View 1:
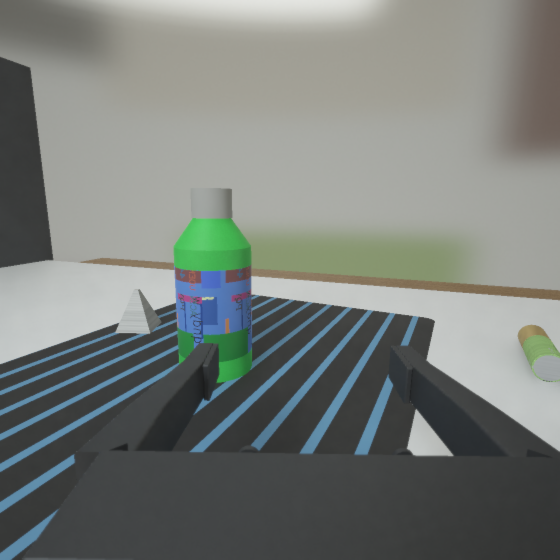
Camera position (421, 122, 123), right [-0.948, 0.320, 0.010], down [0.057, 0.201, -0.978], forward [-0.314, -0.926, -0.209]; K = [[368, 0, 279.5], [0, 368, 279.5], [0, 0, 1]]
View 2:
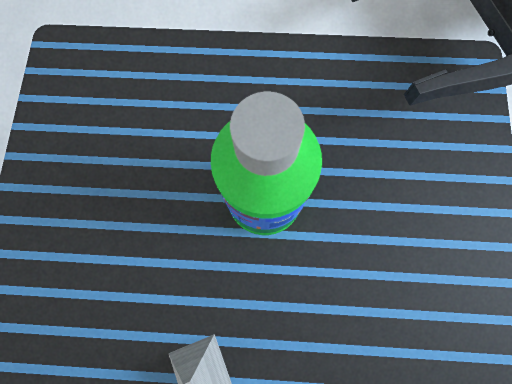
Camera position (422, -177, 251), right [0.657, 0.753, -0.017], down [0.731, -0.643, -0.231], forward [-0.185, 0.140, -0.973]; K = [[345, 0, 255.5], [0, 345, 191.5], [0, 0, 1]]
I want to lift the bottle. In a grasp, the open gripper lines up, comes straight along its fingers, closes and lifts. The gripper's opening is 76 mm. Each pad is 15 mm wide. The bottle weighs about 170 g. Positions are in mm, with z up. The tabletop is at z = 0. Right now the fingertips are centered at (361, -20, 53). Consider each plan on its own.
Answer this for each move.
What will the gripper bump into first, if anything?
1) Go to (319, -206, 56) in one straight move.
The bottle
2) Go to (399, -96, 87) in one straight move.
Nothing
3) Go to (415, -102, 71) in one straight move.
Nothing
